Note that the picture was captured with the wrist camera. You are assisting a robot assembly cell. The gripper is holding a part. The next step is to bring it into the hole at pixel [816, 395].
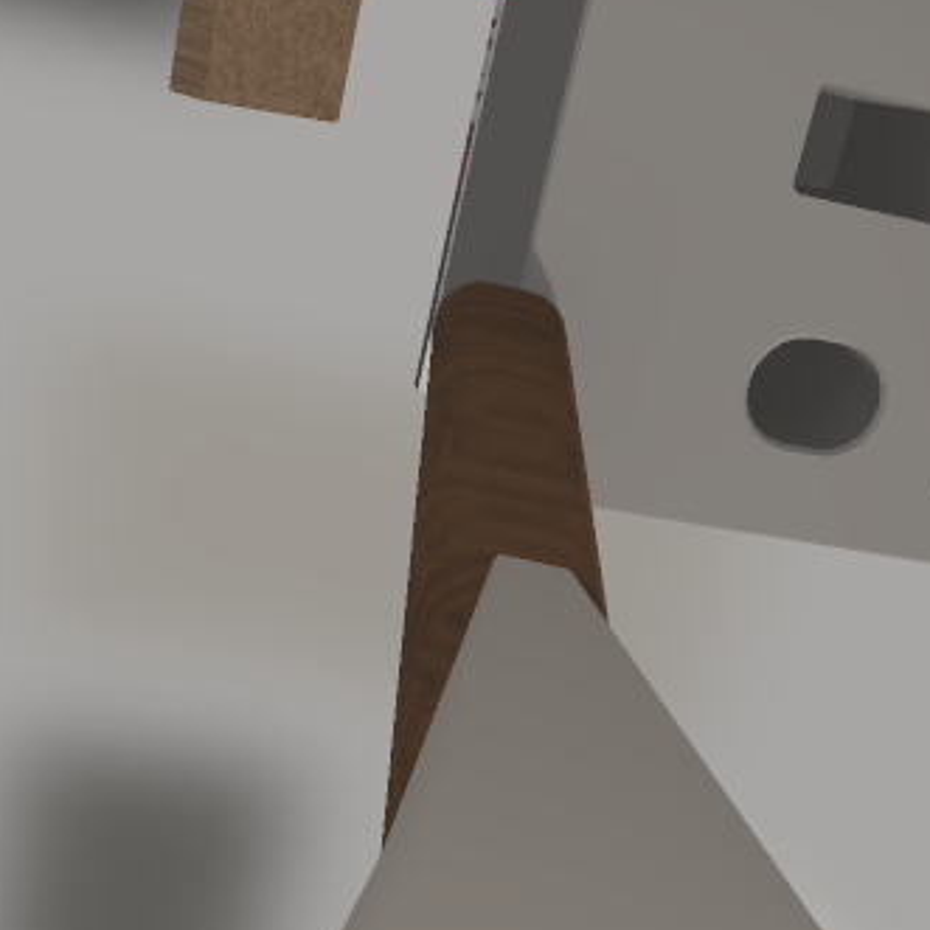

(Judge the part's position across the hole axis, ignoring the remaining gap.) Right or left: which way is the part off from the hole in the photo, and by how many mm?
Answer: Left, 40.2 mm

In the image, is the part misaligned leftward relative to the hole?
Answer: Yes

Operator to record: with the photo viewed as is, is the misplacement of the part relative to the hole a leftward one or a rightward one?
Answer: Leftward

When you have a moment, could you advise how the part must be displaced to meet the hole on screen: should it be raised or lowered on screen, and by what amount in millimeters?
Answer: Lowered, 9.8 mm

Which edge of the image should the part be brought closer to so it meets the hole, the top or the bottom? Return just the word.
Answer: bottom

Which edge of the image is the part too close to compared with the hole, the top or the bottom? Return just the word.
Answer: top

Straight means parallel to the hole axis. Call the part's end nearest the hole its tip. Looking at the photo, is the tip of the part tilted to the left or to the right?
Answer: To the right.

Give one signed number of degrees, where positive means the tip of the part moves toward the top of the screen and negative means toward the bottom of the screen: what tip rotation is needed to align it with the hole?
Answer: -7
